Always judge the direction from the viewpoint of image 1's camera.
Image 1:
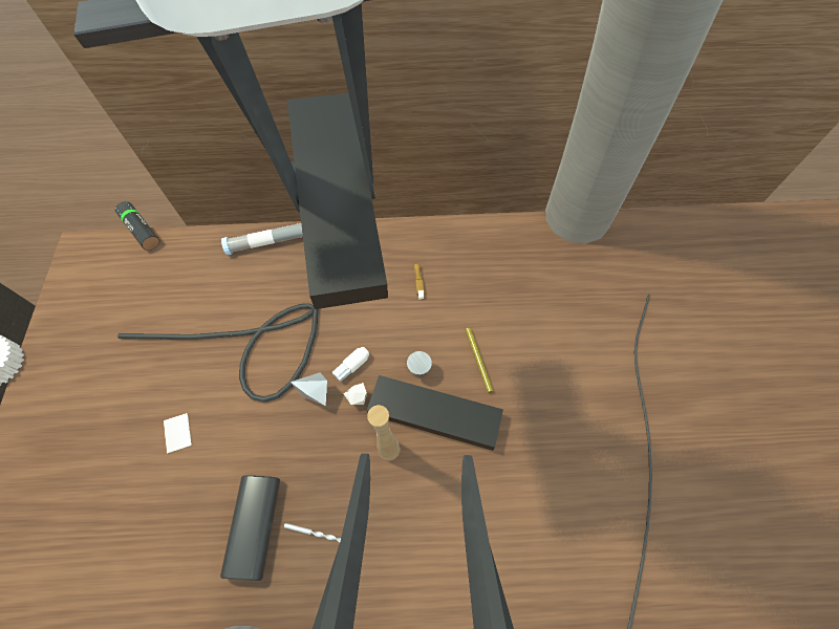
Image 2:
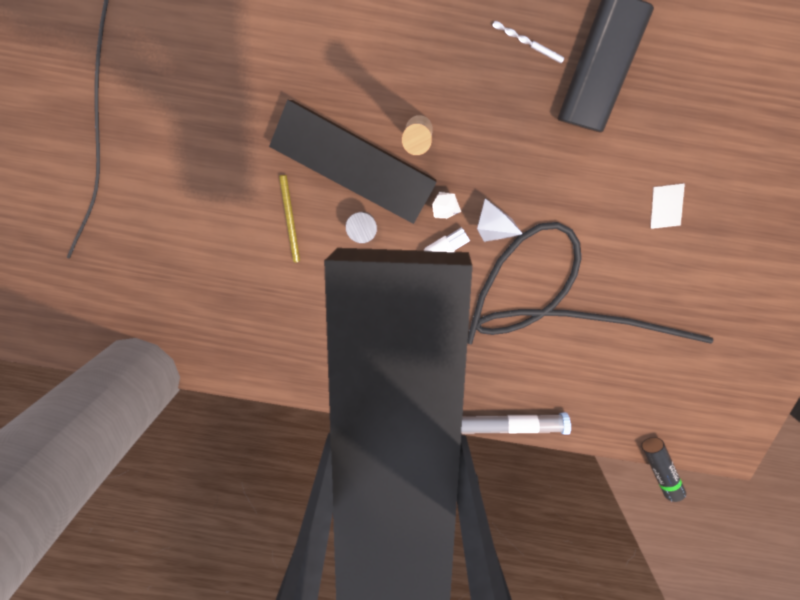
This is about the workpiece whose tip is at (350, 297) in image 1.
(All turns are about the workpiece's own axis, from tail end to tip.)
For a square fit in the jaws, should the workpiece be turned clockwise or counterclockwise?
Counterclockwise
